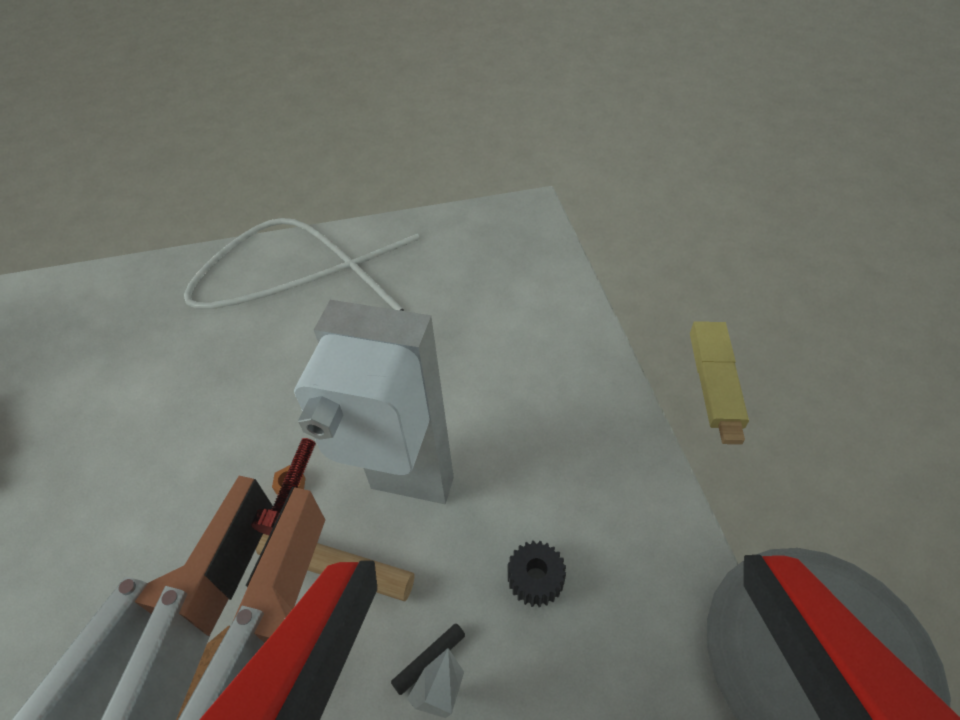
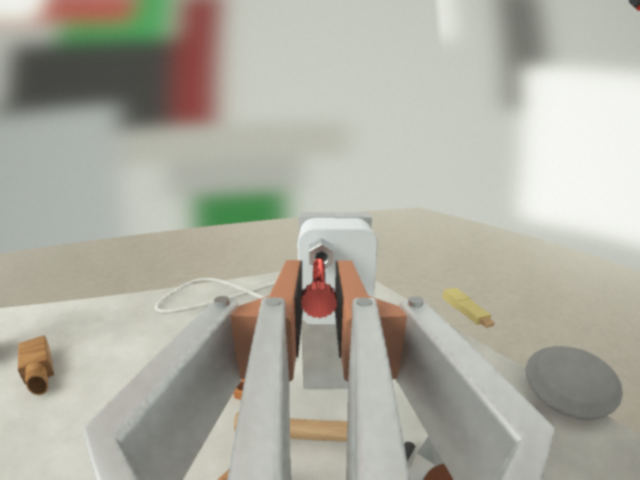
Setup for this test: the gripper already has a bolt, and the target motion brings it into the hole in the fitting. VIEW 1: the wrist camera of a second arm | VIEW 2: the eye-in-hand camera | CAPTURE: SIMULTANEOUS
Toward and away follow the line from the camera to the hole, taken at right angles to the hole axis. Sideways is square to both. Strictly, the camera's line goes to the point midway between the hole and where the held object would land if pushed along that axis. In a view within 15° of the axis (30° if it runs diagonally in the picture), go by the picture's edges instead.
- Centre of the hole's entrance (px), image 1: (315, 430)
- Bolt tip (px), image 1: (308, 441)
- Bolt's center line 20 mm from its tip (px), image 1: (288, 489)
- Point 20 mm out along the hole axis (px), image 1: (293, 475)
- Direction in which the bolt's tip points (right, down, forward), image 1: [0.23, -0.82, 0.53]
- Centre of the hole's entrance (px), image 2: (321, 257)
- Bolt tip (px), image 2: (318, 263)
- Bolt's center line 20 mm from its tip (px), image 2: (318, 283)
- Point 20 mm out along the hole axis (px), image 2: (321, 272)
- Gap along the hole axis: 4 mm
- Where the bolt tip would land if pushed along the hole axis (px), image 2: (318, 261)
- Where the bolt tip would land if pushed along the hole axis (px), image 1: (313, 432)
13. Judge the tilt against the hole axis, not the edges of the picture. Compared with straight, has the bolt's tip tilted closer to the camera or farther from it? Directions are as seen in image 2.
Closer to the camera.
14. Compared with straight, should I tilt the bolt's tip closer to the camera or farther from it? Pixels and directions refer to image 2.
Farther from the camera.
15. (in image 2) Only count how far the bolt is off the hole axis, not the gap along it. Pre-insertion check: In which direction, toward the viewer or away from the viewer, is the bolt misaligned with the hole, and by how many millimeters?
Away from the viewer, 2 mm
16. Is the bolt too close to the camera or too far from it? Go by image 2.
Too far
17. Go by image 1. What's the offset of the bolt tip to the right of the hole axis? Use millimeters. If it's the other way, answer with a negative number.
0
